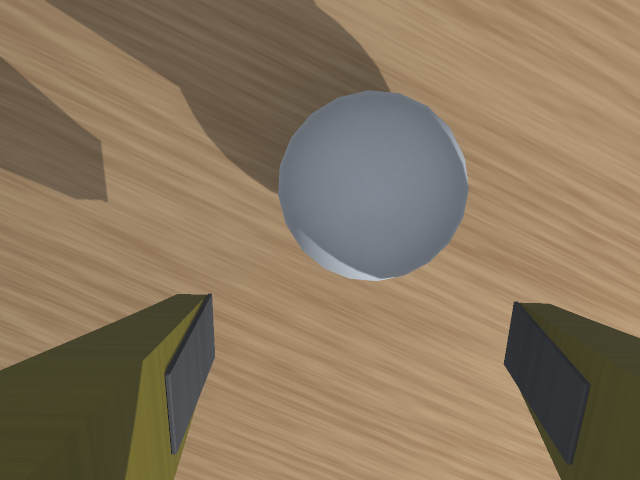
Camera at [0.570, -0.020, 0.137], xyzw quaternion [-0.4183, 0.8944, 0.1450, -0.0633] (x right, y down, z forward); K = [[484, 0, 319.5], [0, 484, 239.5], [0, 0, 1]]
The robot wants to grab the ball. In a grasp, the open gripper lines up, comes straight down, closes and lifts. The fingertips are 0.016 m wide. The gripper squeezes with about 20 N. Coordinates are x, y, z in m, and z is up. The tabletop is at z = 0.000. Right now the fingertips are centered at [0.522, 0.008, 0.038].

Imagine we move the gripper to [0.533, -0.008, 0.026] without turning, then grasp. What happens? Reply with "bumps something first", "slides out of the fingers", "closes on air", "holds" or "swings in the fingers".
holds

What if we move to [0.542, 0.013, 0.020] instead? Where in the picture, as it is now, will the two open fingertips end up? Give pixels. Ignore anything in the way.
[160, 250] and [425, 256]

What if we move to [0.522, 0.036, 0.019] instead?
[154, 352] and [398, 358]
